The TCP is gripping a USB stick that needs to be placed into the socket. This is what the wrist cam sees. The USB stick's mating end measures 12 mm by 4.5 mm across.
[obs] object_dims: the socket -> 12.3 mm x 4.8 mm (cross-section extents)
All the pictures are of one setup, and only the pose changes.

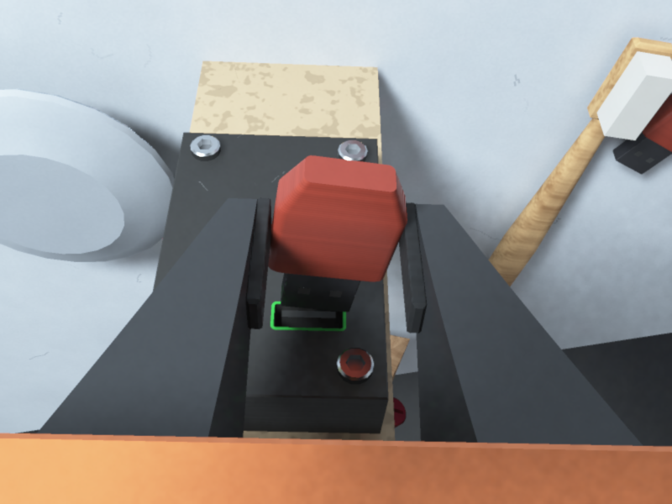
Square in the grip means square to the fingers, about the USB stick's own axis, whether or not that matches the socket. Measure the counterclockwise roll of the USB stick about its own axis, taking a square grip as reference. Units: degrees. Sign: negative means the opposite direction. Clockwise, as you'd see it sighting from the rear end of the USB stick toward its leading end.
0
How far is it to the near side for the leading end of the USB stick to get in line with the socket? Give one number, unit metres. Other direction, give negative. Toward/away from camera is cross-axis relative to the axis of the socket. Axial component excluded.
0.0014
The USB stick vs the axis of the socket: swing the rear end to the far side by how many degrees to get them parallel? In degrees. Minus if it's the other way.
0
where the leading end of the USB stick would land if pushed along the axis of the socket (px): (314, 309)
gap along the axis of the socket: 0.0037 m

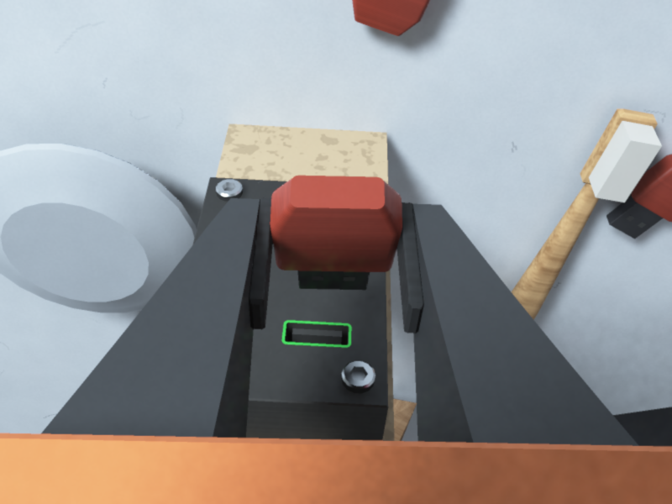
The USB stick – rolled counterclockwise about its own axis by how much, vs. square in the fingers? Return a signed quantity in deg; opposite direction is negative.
0
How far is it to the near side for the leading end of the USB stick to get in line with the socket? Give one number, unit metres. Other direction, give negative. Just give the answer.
0.0008
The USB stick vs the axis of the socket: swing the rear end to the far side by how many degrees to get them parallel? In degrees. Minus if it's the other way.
21
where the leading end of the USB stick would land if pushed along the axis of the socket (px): (329, 331)
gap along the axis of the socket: 0.0156 m

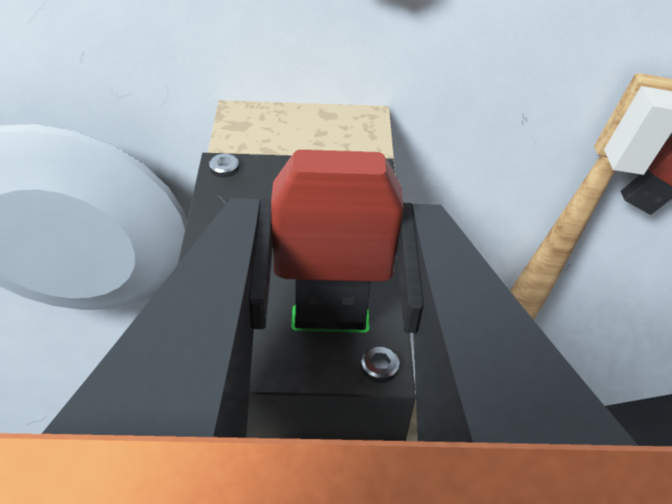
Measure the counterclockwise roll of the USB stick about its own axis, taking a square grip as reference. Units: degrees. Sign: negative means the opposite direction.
0
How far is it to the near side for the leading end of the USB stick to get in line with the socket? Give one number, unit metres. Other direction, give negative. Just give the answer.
0.0000
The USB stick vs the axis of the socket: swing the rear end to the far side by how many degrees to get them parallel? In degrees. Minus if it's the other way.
0
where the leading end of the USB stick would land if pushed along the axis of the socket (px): (330, 318)
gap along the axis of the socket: 0.0017 m

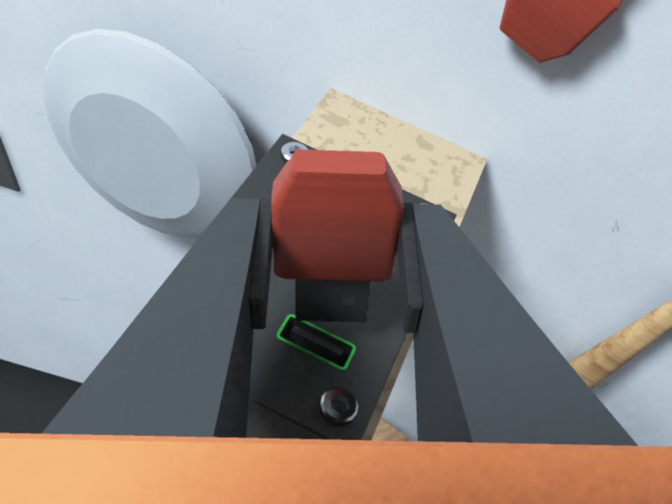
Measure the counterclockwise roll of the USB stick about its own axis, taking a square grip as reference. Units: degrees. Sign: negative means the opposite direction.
0
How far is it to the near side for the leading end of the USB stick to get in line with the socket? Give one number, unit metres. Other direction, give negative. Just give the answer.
0.0040
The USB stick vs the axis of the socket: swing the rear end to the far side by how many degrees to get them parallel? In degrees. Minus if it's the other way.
-1
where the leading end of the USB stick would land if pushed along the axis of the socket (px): (325, 324)
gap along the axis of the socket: 0.0040 m

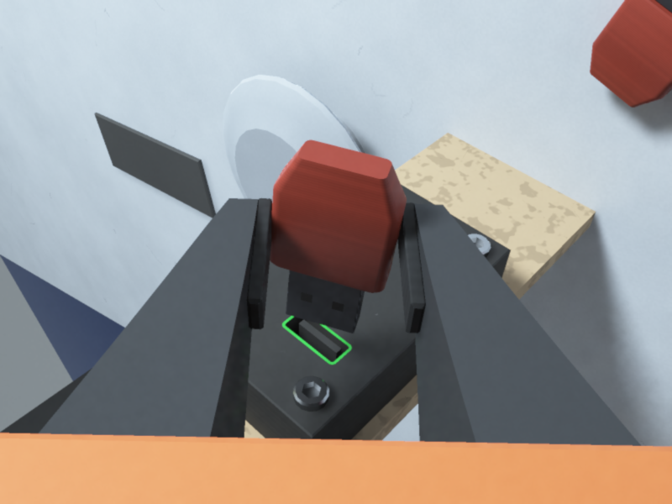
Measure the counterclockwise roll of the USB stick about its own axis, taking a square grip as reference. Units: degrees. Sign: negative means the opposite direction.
-16
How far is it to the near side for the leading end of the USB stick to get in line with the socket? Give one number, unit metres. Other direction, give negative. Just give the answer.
-0.0034
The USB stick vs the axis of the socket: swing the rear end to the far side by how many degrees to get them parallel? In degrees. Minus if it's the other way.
-3
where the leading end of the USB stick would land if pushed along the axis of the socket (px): (321, 351)
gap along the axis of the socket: 0.0105 m

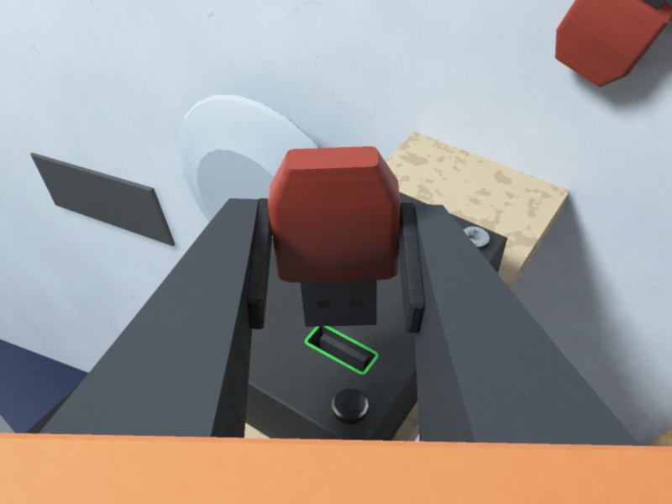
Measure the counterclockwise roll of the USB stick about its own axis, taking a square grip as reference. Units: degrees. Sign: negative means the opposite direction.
0
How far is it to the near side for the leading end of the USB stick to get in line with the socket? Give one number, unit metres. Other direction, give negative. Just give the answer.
-0.0020
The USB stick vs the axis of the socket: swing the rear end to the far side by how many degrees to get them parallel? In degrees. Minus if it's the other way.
-2
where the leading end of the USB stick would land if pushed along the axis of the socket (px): (339, 357)
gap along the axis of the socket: 0.0115 m

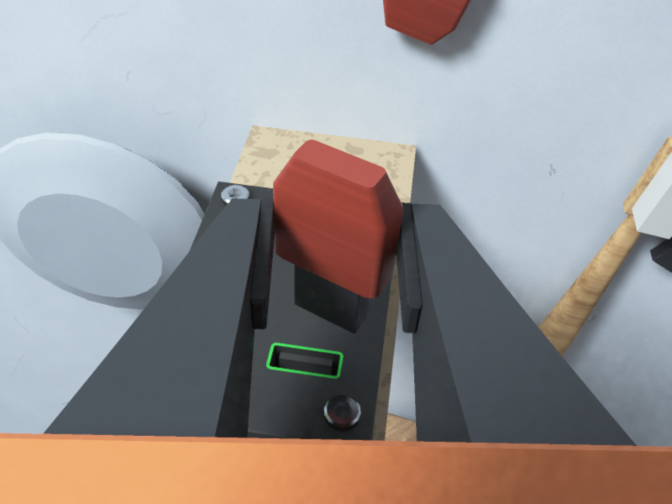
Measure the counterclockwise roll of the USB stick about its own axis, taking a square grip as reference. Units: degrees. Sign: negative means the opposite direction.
-30
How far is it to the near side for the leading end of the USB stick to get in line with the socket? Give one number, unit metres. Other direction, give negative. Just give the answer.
0.0029
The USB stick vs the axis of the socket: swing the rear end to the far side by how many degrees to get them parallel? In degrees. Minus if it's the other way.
1
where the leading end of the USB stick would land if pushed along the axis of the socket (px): (328, 348)
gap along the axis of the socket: 0.0108 m

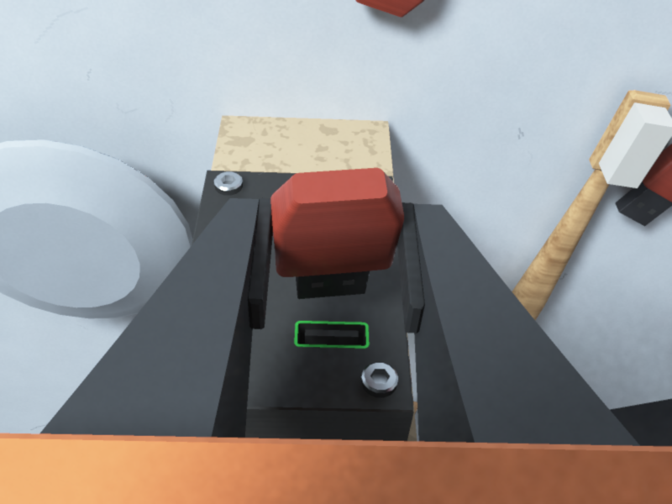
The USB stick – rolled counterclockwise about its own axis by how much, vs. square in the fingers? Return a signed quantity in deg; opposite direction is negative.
7
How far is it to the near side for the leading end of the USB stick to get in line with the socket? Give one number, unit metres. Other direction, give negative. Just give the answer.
0.0052
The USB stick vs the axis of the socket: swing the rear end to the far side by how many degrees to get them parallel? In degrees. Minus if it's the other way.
17
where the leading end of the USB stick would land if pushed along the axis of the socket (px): (328, 311)
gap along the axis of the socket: 0.0073 m
